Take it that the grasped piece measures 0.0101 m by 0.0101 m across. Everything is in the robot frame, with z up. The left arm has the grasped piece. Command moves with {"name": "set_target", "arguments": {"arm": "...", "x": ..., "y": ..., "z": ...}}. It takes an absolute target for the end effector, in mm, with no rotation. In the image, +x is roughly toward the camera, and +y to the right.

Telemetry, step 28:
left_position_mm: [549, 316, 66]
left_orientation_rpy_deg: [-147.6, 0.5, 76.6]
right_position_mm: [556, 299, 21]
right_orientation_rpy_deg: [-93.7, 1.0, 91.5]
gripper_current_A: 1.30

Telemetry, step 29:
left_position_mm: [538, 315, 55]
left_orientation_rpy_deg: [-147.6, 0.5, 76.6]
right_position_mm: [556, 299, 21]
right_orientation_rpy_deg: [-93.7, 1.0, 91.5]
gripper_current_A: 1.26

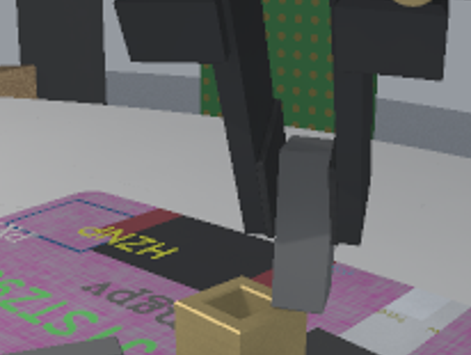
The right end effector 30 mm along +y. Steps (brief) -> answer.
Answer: Now at [556, 299, 21]
Move by [0, 30, 0]
x: 556 + 0 = 556
y: 299 + 30 = 329
z: 21 + 0 = 21
So: {"name": "set_target", "arguments": {"arm": "right", "x": 556, "y": 329, "z": 21}}
